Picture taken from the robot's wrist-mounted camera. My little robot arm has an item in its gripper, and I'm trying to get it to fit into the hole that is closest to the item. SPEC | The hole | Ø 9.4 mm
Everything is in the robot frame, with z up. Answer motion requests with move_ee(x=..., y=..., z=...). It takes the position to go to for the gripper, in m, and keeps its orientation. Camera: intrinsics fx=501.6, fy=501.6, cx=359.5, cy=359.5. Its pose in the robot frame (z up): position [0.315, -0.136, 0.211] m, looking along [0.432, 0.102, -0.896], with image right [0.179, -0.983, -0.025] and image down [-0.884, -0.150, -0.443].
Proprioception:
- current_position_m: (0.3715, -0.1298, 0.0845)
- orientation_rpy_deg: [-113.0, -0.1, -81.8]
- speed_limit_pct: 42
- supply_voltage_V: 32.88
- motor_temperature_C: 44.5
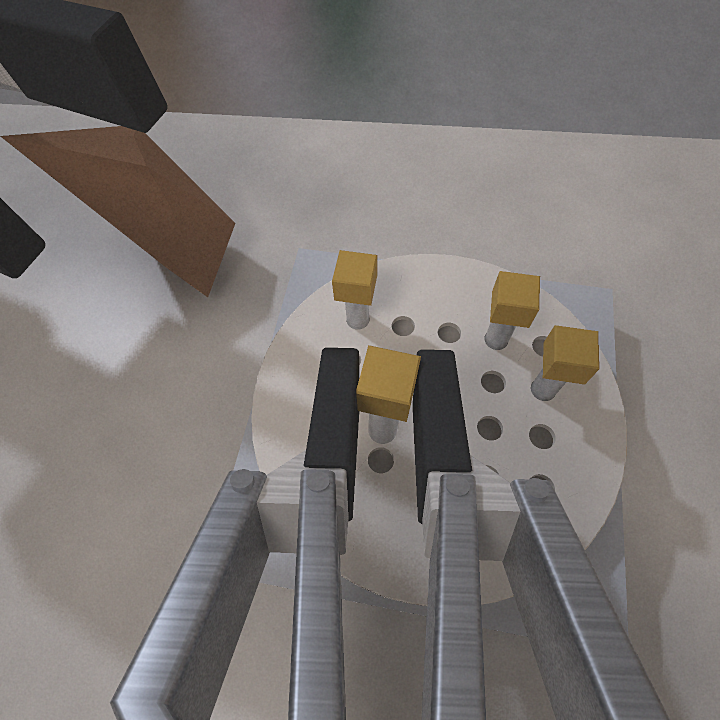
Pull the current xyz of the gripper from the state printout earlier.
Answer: (0.3715, -0.1298, 0.0845)
